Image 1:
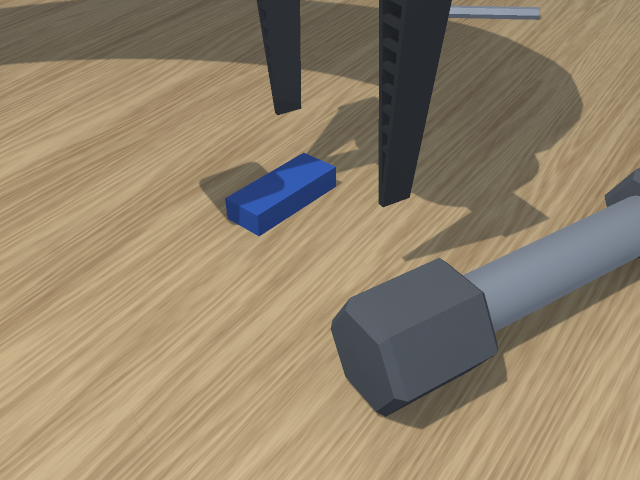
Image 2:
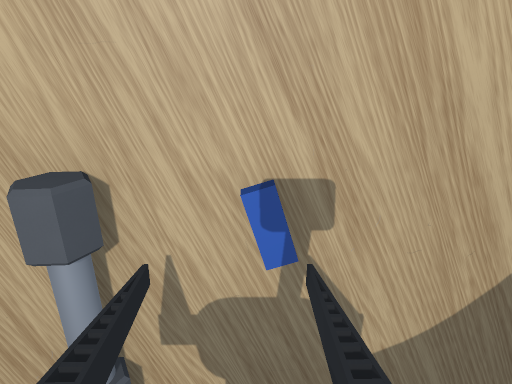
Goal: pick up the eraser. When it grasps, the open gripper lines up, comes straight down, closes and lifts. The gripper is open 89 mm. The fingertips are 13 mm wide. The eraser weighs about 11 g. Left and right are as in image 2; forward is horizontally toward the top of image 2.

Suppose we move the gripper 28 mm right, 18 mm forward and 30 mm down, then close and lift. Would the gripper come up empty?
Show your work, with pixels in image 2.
Open fingertips: (204, 222) and (343, 223)
Their height above the table: 7 mm
Way in: clear.
The fingers overlap it by 5 mm from their tips.
Width at the pads: 25 mm
Once gripped, the pads press on it head-on.
Weight: about 11 g
Center of mass: (269, 225), 2 mm horizontally from the middle of where it's gripped
The pads can hold that.
Answer: No

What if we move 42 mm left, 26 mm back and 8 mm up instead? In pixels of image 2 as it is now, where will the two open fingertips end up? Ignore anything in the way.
(74, 323) and (232, 322)

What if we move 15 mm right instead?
(176, 274) and (333, 273)
